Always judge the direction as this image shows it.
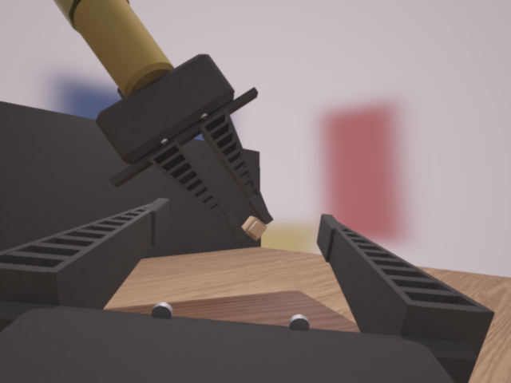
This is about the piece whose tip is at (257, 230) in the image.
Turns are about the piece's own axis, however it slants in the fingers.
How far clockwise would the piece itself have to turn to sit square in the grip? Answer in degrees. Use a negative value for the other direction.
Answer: 15
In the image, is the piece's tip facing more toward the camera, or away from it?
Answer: toward
